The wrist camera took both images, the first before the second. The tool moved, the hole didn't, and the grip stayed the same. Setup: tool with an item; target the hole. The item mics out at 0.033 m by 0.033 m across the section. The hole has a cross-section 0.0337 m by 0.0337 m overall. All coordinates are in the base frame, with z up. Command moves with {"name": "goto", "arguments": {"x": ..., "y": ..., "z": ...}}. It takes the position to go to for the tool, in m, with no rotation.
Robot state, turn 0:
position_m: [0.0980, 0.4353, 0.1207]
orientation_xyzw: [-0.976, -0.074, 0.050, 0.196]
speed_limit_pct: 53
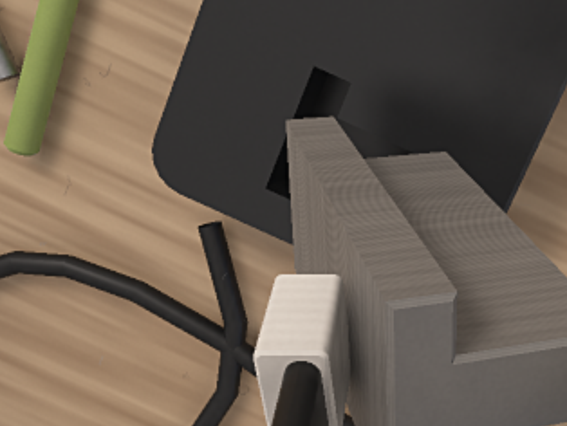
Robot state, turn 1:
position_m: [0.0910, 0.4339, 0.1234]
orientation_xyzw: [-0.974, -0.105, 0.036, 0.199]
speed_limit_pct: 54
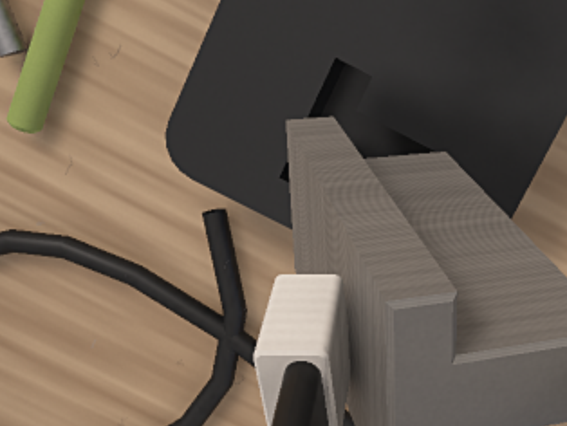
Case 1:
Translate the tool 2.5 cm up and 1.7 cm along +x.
{"name": "goto", "arguments": {"x": 0.1080, "y": 0.4339, "z": 0.1484}}
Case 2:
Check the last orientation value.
[-0.974, -0.105, 0.036, 0.199]
